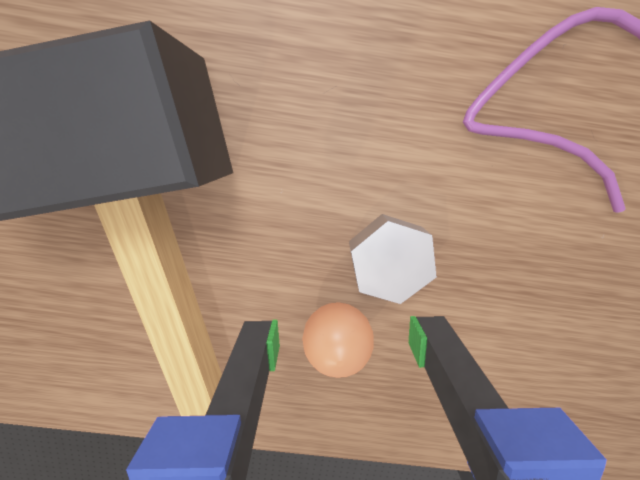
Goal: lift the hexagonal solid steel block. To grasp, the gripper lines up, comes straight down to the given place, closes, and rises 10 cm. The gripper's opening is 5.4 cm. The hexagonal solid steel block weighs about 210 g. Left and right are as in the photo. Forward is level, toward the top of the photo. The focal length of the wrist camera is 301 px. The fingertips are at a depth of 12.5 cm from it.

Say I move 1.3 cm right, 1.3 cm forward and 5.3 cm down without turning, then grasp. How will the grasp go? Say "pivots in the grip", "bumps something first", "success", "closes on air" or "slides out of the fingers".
bumps something first

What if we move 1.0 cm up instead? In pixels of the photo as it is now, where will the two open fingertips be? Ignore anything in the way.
[275, 347] and [415, 344]

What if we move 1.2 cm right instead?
[307, 332] and [437, 329]
